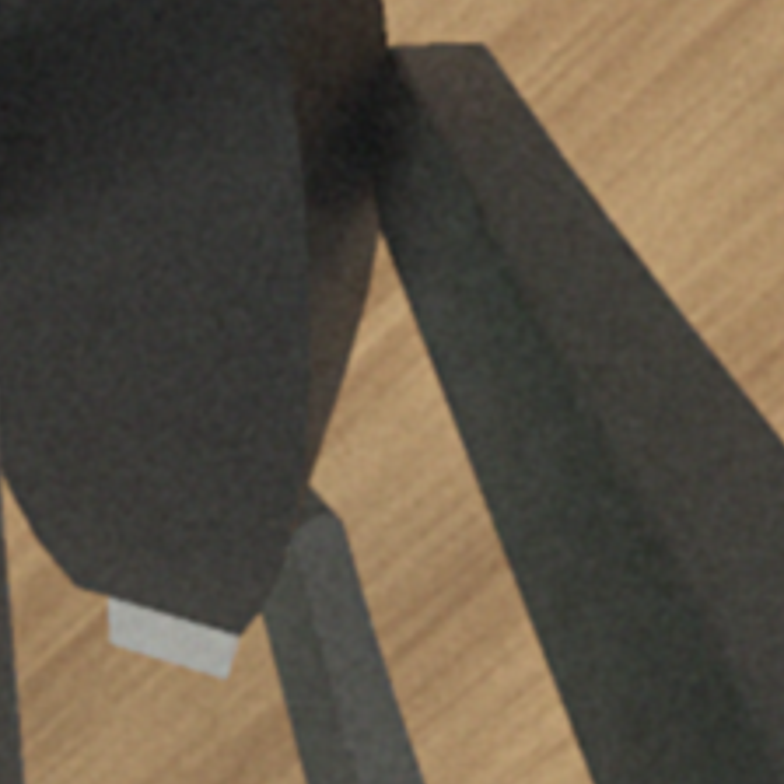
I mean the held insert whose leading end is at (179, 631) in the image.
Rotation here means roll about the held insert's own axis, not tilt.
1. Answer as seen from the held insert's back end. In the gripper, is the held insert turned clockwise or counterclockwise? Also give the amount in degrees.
Clockwise, 21.8°
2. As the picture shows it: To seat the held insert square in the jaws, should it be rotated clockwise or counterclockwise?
Counterclockwise
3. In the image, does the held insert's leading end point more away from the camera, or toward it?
Away
